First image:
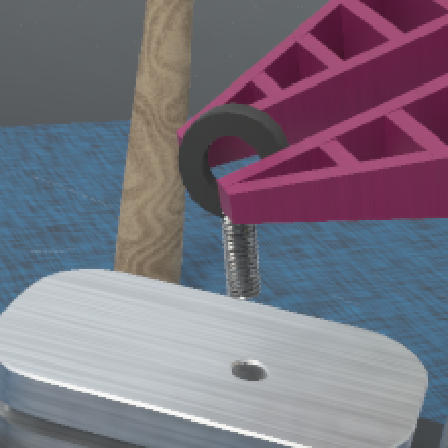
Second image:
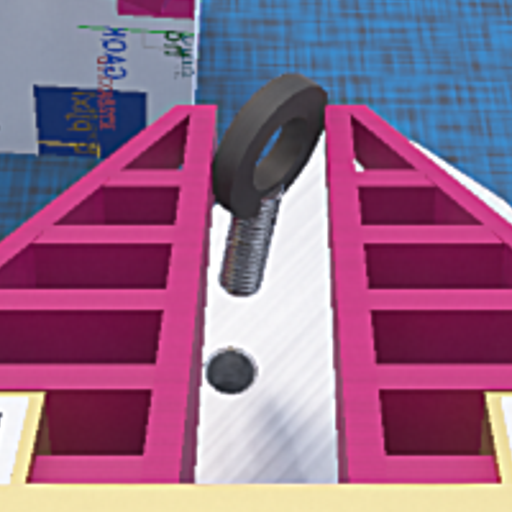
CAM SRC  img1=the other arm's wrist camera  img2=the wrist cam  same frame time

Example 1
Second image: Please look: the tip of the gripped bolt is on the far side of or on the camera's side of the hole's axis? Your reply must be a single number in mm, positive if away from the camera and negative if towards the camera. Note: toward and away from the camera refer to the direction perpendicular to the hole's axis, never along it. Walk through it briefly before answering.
The second image: tip at [239, 282], hole at [230, 370]
The first image: tip at [243, 293], hole at [249, 369]
Let g be the gap along the axis, d the offset away from the second image's camera, and s the offset to the right in the second image
s ≈ 0.1 mm
In the second image it looks 9.3 mm out along the axis: 0.5 g + 0.86 d = 9.3
In the first image it looks 11.1 mm out along the axis: 0.86 g - 0.22 d + 0.46 s = 11.1
Solving: g = 13.6 mm, d = 2.9 mm
So: 2.9
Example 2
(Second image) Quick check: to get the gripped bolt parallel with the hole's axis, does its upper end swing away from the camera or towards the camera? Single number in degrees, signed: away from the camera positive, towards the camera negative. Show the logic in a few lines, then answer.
If it were straight, the gripped bolt would be seen about 34° from end-on
It's seen about 44° from end-on
Its upper end leans 44 - 34 = 10° away from the camera, so its tip points towards the camera
So: -10
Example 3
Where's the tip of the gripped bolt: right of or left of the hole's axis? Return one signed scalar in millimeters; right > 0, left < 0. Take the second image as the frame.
0.1
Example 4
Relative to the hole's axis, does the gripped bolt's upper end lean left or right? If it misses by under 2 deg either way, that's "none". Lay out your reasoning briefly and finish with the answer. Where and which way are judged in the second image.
Tip at [239, 282]
20 mm back along its center line: [269, 144]
If it were straight, that would be at [249, 168]
The difference has a component of 17.8 px right
At about 10.07 px/mm, that's 17.8 / 10.07 = 1.8 mm
Its upper end leans asin(1.8 / 20) = 5° that way, so its tip points left
So: right
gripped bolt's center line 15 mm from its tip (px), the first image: [236, 196]
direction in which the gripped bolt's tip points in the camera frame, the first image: [0.11, 0.82, 0.57]
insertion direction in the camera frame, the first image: [-0.08, 0.80, 0.60]
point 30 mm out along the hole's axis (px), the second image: [245, 213]
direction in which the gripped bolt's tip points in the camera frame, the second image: [-0.17, 0.80, 0.57]
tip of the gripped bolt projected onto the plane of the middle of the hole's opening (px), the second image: [233, 348]
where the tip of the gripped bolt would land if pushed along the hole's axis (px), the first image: [232, 371]
